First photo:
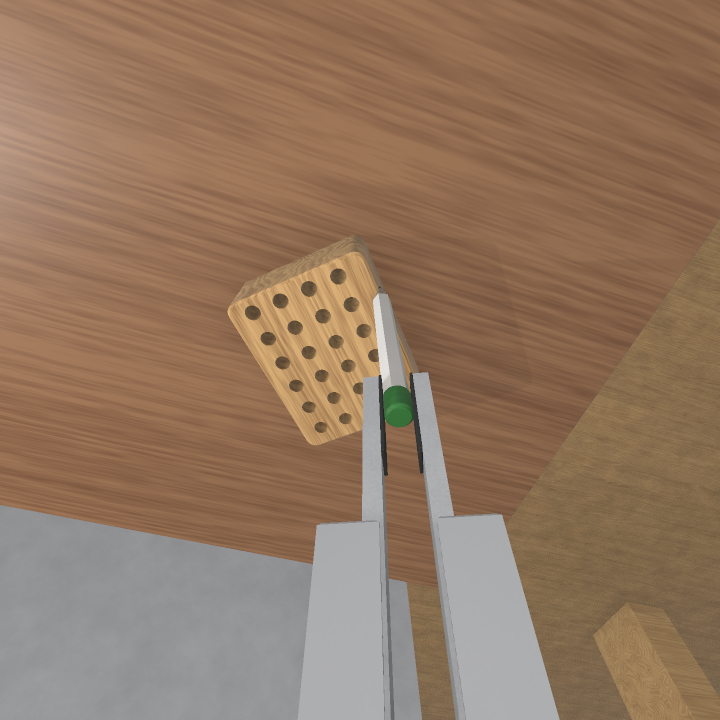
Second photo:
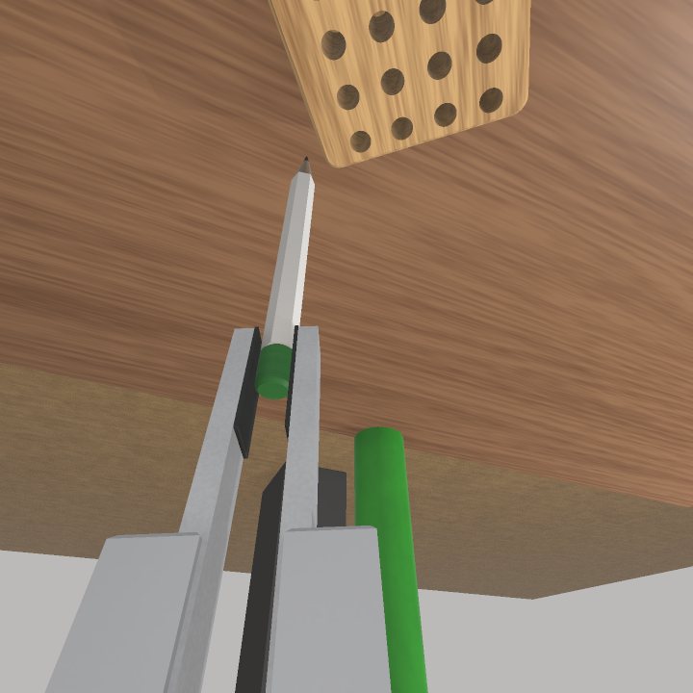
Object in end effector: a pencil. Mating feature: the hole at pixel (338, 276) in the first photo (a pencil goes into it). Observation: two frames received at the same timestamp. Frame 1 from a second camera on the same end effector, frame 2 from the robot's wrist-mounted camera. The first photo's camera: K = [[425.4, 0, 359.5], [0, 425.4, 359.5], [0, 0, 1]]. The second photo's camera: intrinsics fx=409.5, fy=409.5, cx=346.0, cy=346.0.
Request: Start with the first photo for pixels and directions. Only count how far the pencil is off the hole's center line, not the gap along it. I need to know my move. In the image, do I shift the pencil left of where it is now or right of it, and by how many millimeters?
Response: Left of it, 25 mm

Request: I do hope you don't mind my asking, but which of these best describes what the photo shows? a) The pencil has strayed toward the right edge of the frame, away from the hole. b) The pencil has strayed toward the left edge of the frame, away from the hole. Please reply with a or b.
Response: a

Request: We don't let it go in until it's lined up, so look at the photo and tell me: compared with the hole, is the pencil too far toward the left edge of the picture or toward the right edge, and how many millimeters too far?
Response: Toward the right edge, 25 mm
